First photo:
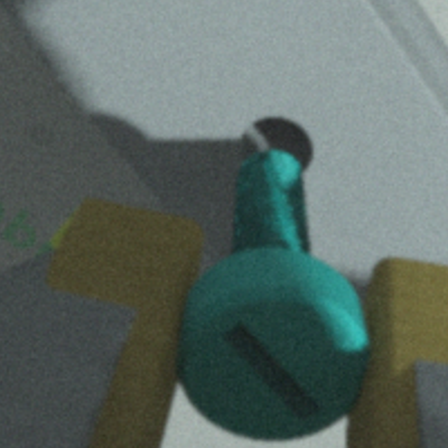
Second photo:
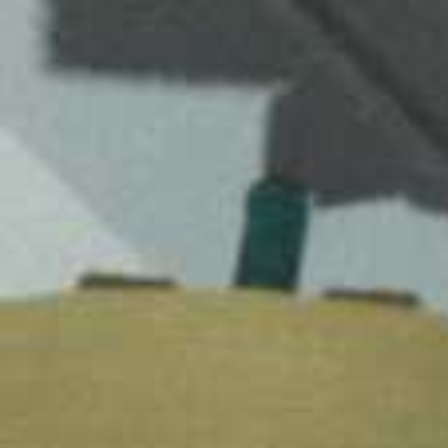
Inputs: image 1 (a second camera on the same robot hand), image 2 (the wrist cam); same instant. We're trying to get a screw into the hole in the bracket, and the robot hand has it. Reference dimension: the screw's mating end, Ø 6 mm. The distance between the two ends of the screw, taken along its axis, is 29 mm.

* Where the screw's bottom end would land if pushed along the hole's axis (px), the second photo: [279, 193]
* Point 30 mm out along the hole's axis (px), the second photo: [274, 391]
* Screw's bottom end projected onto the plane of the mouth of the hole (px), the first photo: [274, 162]

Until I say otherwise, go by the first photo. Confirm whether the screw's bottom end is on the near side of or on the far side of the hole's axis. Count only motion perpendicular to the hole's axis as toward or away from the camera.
Far side
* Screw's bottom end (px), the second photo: [279, 210]

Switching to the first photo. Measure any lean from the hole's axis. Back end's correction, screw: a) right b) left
b

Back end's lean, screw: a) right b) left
a

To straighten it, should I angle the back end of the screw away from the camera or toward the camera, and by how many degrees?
Away from the camera, 8 degrees

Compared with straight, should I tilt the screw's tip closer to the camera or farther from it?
Closer to the camera.
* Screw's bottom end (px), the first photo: [270, 180]
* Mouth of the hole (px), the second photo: [279, 204]
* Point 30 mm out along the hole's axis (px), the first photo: [227, 380]
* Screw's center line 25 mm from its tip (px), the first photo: [272, 337]
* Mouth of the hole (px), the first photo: [276, 149]
